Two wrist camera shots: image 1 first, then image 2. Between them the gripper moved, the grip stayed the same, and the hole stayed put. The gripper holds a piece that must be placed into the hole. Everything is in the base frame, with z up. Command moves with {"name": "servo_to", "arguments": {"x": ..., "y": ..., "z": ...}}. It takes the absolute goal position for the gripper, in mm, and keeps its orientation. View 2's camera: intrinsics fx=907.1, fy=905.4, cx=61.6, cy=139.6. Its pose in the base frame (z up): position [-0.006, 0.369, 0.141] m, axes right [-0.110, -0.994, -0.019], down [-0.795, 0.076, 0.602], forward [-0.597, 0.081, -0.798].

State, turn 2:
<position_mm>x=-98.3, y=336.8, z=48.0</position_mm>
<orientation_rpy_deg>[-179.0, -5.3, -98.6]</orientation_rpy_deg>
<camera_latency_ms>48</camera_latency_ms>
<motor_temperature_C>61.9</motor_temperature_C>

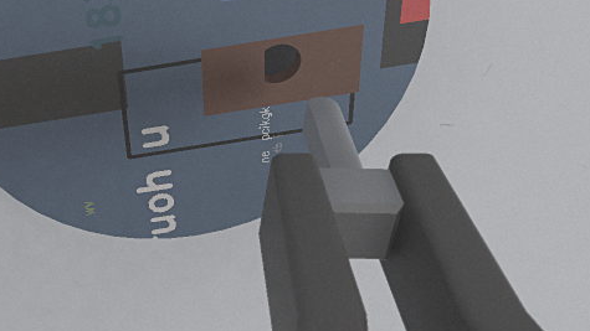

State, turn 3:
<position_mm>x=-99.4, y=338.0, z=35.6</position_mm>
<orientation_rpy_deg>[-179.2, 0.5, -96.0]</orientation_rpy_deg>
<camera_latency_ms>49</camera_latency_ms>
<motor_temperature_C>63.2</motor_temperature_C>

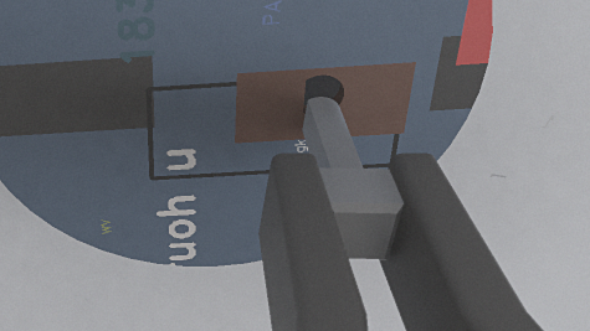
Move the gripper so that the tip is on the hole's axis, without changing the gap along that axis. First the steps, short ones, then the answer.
Now at x=-99.4, y=338.0, z=35.6
Move by x=3.8, y=-0.1, z=0.0
x: -99.4 + 3.8 = -95.6
y: 338.0 - 0.1 = 337.9
z: 35.6 + 0.0 = 35.6
Answer: {"name": "servo_to", "arguments": {"x": -95.6, "y": 337.9, "z": 35.6}}
